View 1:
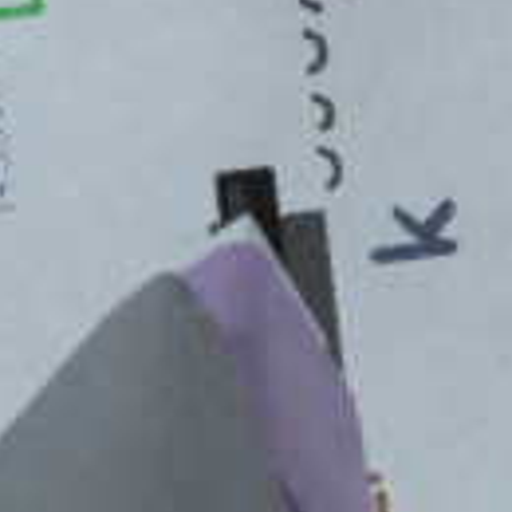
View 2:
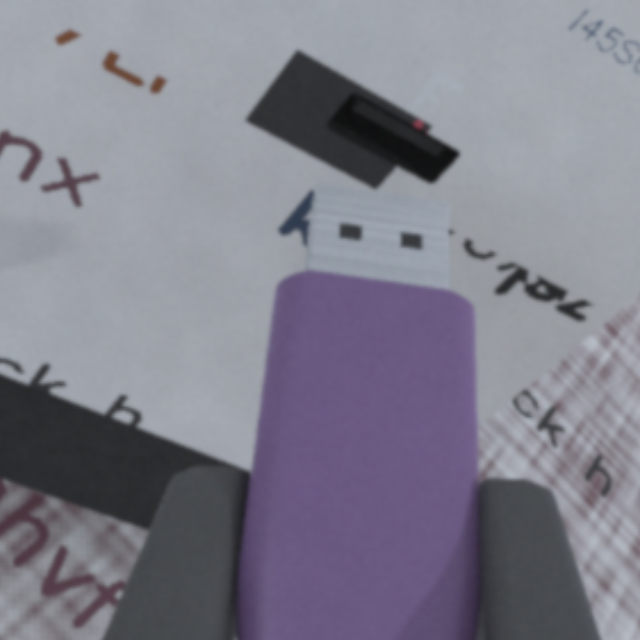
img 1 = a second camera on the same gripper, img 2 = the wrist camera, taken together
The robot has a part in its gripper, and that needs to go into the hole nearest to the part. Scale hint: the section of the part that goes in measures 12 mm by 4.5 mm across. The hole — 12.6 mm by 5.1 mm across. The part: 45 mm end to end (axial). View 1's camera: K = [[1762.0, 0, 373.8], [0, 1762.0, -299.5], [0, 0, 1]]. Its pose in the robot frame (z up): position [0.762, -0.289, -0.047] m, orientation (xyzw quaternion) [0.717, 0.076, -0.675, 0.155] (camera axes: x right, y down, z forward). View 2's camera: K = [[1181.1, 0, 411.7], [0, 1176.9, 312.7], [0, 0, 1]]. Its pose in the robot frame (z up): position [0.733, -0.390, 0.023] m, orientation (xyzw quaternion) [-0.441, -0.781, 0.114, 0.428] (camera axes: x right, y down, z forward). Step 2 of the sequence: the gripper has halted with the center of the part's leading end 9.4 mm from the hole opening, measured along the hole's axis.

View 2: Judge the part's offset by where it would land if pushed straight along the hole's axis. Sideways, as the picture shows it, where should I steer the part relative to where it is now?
Further right

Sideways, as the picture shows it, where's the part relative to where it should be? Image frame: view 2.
Too far left

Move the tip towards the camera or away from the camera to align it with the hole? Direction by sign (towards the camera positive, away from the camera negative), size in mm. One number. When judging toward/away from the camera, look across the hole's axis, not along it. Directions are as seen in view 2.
0.5

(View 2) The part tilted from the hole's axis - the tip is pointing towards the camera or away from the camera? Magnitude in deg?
2 deg towards

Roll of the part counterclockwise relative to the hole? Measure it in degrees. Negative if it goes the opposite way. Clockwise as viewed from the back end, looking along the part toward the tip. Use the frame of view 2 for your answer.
24

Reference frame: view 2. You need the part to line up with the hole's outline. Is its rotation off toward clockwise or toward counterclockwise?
It's off toward counterclockwise.

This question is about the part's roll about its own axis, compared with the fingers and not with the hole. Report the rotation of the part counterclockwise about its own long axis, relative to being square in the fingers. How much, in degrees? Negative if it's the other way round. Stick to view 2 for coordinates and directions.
-8

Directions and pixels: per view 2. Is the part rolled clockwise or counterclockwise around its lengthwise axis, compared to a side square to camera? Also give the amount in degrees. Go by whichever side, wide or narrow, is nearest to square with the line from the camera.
8 deg clockwise
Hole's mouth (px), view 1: (252, 243)
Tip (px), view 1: (263, 291)
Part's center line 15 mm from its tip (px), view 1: (265, 368)
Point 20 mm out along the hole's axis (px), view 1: (246, 340)
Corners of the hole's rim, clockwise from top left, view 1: (213, 172), (274, 164), (292, 312), (231, 321)
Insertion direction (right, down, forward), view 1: [-0.05, -0.04, 1.00]
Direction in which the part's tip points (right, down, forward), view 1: [-0.07, -0.02, 1.00]
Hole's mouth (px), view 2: (394, 140)
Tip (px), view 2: (379, 208)
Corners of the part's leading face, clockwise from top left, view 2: (316, 180), (449, 200), (439, 235), (309, 216)
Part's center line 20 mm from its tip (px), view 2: (369, 384)
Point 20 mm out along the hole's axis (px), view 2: (387, 289)
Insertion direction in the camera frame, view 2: [0.02, -0.73, 0.68]
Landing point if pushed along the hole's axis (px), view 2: (382, 143)
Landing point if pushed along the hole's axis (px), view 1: (265, 249)

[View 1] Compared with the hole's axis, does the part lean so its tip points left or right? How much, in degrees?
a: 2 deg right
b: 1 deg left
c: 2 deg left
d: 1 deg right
c

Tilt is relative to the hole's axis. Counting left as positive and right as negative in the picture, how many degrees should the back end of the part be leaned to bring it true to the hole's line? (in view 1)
2°
